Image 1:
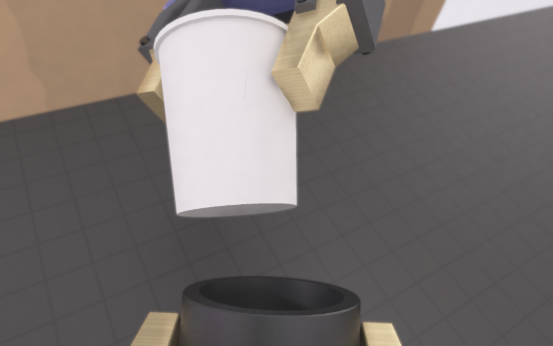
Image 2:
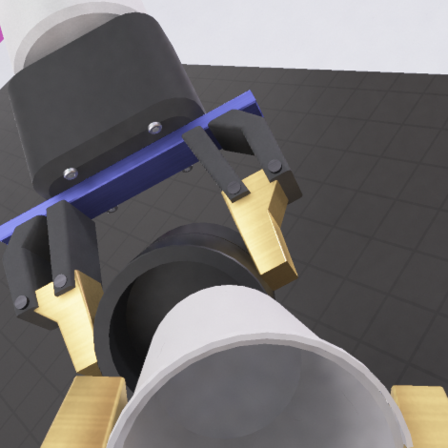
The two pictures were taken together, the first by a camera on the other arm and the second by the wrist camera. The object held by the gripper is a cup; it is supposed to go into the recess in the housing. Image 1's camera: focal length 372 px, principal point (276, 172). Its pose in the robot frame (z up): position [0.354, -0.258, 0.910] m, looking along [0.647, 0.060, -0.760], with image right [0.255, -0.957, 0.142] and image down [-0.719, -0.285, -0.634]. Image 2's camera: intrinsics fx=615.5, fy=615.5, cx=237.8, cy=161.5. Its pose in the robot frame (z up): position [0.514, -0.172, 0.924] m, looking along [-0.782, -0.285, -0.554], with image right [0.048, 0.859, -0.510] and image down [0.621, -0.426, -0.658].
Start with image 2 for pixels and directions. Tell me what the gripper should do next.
Swing the cup's rear end 8.6° to the left, pivoting on its leading end. Move the cup 13 mm to the left and 5 mm further from the camera. Then slide it straight in.
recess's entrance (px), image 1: (271, 291)
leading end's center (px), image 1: (237, 210)
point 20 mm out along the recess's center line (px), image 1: (274, 227)
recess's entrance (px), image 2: (185, 337)
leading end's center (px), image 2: (227, 363)
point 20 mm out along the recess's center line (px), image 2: (175, 360)
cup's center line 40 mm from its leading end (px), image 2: (247, 438)
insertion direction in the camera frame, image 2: [0.04, -0.02, 1.00]
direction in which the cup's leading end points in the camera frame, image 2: [-0.11, -0.03, 0.99]
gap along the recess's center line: 25 mm
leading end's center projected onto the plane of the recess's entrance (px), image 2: (231, 334)
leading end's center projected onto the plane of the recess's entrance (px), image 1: (233, 285)
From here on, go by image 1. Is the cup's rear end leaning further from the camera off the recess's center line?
yes
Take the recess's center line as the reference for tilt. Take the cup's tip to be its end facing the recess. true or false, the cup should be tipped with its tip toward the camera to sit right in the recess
false
